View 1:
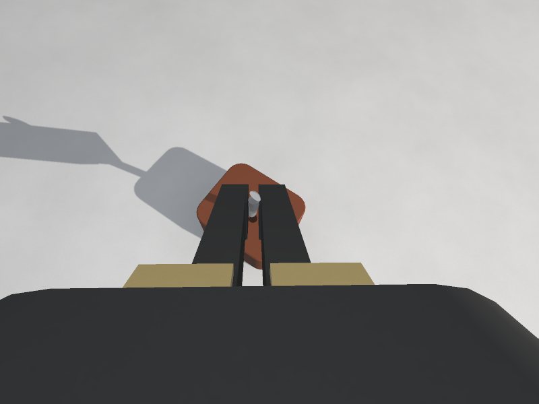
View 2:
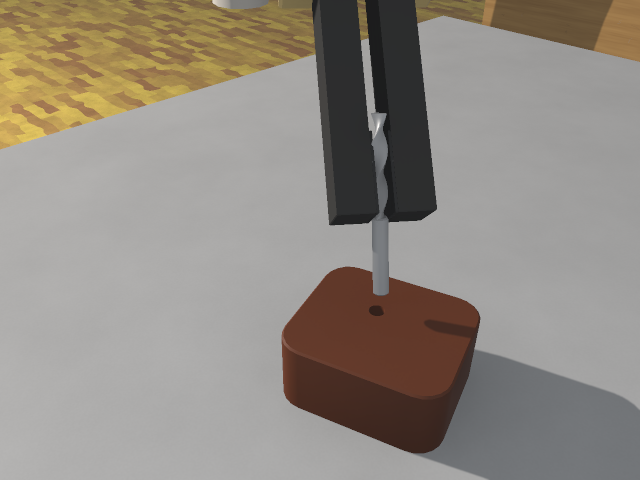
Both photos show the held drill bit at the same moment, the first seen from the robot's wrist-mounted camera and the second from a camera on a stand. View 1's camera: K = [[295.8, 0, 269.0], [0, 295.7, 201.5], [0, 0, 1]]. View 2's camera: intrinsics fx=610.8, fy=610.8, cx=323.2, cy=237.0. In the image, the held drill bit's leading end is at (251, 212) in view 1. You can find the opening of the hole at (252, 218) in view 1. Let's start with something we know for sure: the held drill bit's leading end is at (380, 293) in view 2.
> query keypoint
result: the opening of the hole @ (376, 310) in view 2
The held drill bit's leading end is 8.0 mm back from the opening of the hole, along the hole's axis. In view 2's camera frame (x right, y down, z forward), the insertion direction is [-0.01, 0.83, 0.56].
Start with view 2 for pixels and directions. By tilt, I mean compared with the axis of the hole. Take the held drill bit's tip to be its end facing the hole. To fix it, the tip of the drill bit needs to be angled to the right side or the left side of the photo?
It needs to be angled to the left side.
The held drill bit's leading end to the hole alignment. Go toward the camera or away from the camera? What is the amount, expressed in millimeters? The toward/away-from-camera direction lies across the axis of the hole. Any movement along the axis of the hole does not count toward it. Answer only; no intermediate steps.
0 mm
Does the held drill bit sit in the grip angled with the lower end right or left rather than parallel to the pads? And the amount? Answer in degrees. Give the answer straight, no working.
Right, 2°
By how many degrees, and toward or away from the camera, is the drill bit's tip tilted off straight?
14 degrees, toward the camera.
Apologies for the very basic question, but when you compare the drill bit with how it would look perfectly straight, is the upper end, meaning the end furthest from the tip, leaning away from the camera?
Yes
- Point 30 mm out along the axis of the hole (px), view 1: (253, 198)
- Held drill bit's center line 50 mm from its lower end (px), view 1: (254, 199)
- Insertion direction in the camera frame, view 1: [-0.06, 0.40, 0.91]
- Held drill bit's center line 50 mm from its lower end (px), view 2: (379, 141)
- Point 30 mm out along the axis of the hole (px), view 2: (382, 236)
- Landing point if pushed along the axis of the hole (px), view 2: (379, 311)
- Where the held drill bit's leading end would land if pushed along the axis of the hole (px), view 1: (251, 217)
